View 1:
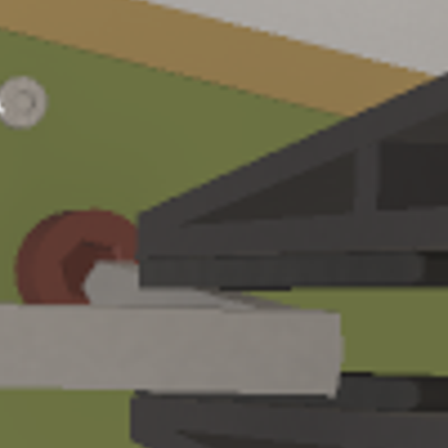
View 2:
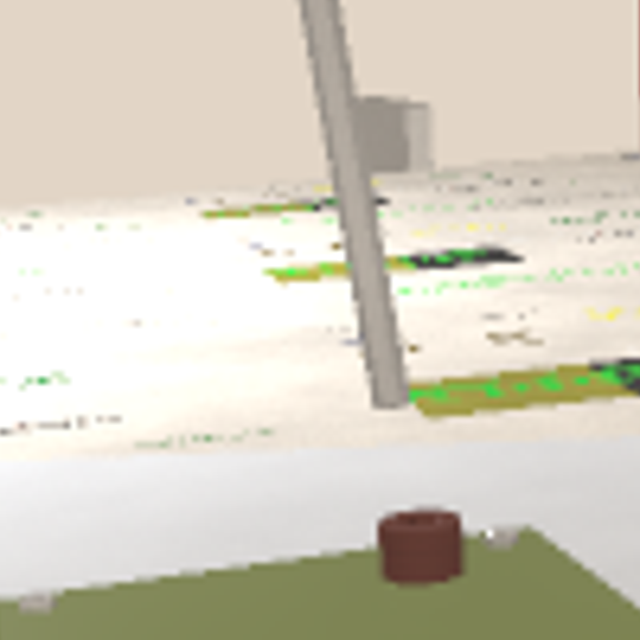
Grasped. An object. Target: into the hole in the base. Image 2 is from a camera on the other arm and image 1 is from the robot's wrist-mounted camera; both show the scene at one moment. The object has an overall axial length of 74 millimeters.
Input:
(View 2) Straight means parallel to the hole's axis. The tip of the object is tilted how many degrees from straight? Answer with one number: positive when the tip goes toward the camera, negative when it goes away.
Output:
+9°
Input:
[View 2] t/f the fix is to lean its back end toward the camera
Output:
true
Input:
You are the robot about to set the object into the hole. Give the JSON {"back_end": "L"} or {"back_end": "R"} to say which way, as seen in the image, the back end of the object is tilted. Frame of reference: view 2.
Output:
{"back_end": "L"}
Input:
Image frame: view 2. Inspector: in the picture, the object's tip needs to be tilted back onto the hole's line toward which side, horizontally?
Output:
Left
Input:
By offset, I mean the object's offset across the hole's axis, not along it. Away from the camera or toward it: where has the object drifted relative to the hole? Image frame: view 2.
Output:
Away from it
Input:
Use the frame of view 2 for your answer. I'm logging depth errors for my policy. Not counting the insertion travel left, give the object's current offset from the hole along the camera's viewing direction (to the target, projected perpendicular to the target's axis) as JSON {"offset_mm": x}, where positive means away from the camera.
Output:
{"offset_mm": 1.6}
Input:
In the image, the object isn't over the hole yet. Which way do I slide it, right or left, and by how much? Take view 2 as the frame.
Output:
Right, 2.2 mm
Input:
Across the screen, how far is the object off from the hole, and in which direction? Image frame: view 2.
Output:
2.2 mm to the left
